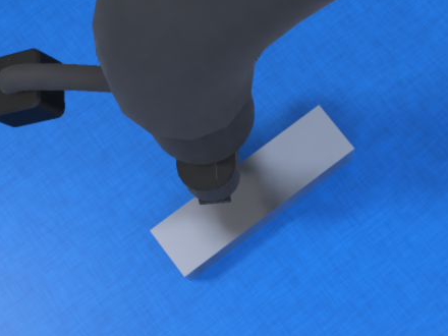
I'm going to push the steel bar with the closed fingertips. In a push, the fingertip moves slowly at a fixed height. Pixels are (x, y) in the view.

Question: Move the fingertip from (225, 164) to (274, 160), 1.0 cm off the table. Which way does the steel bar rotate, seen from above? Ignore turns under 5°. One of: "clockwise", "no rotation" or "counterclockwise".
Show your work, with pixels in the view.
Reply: In the view, it goes mostly right.
The center of mass is at (254, 193).
The push's line passes above the center of mass.
Pushing right, above the center of mass, turns it clockwise.
Answer: clockwise
